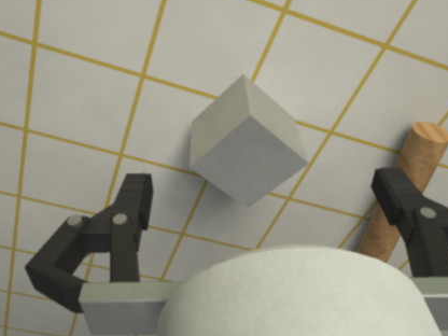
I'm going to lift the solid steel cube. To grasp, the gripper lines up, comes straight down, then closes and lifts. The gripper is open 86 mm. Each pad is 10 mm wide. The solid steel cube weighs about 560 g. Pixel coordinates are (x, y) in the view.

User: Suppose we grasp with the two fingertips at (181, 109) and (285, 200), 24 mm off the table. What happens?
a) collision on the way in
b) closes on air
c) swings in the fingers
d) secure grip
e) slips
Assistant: d
